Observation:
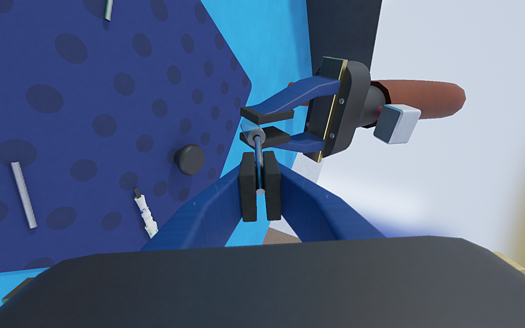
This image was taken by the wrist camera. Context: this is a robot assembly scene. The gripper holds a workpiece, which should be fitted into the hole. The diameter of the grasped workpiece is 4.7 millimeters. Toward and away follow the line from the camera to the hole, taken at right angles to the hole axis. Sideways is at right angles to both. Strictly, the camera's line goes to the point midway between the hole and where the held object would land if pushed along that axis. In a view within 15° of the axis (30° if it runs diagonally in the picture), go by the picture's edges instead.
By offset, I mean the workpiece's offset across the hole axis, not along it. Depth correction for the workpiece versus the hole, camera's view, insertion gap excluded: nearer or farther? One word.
farther
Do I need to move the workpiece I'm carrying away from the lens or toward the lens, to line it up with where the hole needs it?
I need to move it away from the lens.
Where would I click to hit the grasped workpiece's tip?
(257, 139)
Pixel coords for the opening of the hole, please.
(256, 138)
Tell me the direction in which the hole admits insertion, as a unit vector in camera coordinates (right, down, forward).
[-0.28, -0.58, 0.77]
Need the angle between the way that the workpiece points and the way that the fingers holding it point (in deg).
21 degrees
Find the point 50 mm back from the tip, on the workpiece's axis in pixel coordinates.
(260, 191)
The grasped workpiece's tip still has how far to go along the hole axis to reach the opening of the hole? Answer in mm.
3.7 mm
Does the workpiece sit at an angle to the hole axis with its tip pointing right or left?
Right
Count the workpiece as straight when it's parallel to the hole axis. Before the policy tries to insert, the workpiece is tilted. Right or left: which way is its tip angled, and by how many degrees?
Right, 15 degrees
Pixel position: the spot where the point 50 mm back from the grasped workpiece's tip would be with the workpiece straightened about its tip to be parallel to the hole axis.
(283, 183)
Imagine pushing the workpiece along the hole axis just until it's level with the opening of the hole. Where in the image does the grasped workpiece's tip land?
(256, 136)
